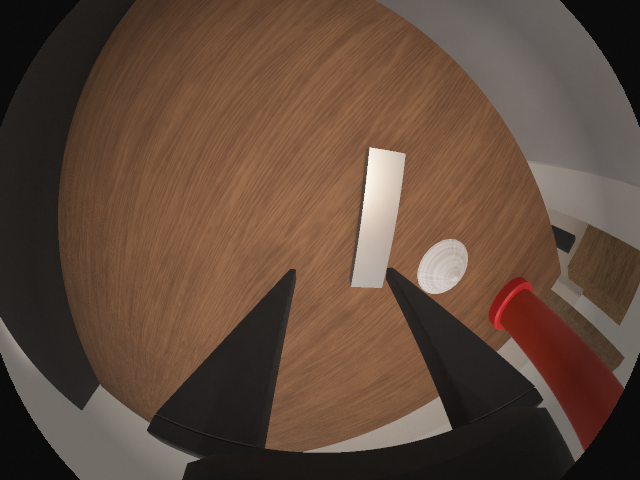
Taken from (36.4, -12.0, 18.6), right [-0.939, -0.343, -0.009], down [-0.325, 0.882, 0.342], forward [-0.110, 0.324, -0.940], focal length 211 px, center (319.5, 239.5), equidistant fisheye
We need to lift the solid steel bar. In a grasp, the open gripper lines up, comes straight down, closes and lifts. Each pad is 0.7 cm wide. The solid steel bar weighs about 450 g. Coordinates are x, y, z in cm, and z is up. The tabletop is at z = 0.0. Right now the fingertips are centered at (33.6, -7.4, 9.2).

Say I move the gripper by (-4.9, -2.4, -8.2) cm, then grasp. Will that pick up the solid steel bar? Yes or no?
No

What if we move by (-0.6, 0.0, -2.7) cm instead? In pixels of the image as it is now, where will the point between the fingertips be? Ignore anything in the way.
(347, 256)

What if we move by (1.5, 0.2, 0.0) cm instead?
(312, 268)

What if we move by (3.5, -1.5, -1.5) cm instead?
(290, 217)

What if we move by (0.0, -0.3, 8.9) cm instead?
(378, 473)

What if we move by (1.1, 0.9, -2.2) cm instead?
(316, 262)

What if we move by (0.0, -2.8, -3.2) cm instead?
(354, 210)

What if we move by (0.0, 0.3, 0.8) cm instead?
(340, 288)

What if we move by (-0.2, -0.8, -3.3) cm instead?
(344, 240)
